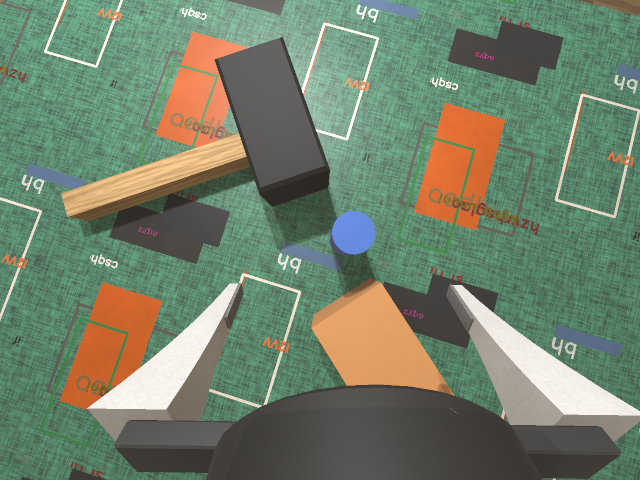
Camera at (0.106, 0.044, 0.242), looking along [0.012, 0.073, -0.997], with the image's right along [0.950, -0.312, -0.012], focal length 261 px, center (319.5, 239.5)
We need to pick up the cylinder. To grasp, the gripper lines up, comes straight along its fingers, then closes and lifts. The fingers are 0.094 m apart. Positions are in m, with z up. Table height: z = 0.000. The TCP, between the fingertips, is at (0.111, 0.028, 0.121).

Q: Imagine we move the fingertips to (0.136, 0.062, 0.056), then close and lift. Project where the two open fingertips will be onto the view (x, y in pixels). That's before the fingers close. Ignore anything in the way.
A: (290, 222) and (421, 223)

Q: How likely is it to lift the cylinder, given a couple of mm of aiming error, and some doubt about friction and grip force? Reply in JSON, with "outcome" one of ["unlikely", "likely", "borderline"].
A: {"outcome": "likely"}

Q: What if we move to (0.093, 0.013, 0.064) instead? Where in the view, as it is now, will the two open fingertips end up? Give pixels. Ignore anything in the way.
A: (250, 308) and (389, 310)

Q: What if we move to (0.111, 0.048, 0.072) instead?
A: (256, 250) and (400, 250)
